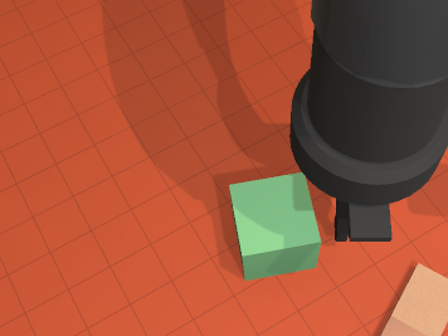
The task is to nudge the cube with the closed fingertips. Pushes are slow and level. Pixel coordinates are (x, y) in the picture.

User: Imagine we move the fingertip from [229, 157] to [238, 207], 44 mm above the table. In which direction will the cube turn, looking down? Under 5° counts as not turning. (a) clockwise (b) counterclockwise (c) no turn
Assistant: b

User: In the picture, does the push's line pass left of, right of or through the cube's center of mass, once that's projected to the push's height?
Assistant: Left of it

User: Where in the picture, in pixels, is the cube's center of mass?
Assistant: [273, 227]

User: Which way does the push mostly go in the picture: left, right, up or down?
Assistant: down
